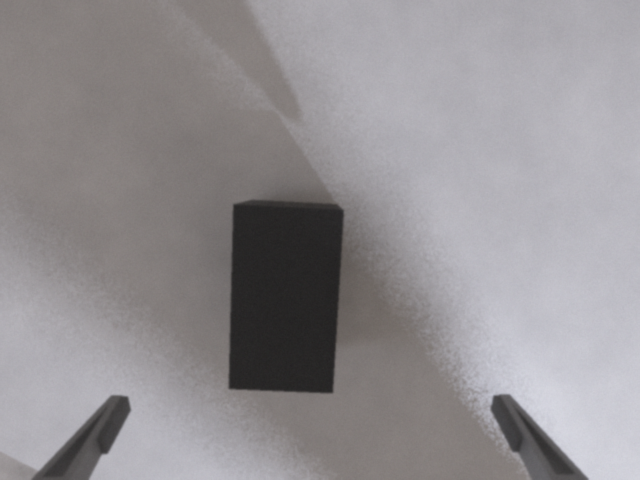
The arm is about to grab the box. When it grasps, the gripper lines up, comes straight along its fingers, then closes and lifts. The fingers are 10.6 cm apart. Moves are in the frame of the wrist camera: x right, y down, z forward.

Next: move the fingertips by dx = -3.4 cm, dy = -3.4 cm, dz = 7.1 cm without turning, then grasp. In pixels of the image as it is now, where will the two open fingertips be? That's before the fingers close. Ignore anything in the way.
(127, 269) and (355, 270)

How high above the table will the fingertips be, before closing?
3.2 cm

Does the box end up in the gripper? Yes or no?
Yes
